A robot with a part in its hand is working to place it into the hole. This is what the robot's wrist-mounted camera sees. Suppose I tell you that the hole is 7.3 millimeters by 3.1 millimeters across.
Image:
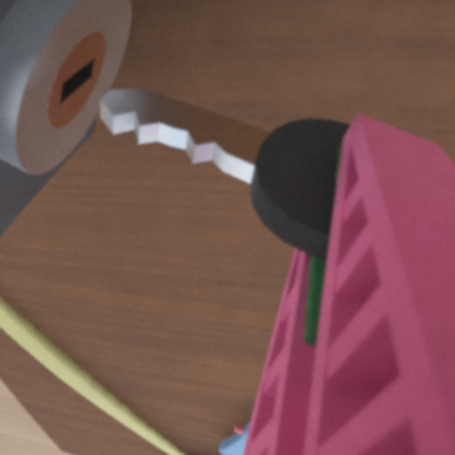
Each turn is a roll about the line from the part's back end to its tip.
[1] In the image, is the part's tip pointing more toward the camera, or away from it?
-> away
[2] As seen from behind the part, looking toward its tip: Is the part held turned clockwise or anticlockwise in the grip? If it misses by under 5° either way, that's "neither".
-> neither
